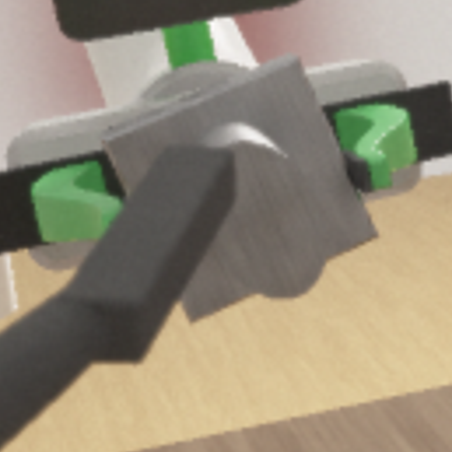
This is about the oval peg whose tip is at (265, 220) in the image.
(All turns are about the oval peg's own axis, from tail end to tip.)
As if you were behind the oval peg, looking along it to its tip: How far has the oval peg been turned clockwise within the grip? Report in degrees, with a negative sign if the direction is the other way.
12
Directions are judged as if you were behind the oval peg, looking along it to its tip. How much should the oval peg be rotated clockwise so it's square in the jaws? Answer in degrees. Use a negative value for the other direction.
-12
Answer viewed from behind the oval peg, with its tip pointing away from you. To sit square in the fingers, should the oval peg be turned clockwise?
No
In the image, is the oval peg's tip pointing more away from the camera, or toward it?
Toward
